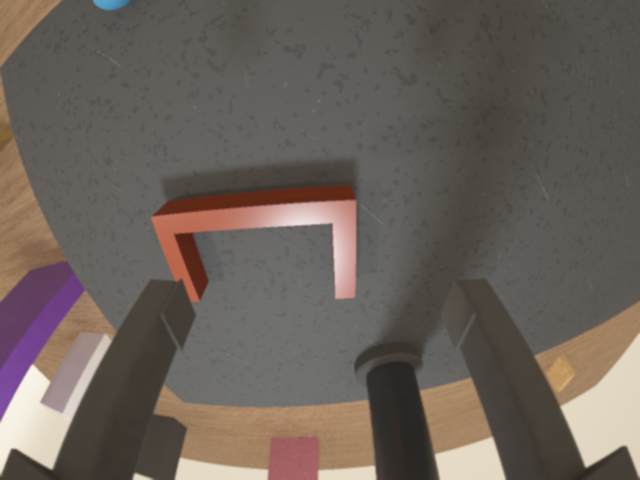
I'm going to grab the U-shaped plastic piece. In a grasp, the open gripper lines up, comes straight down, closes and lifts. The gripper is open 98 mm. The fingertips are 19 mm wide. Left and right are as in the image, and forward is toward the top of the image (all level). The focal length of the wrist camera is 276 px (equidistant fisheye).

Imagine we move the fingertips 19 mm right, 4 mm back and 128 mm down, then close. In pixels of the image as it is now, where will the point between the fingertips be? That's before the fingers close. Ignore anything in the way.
(342, 185)

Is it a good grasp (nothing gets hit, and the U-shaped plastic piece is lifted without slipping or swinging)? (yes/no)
no
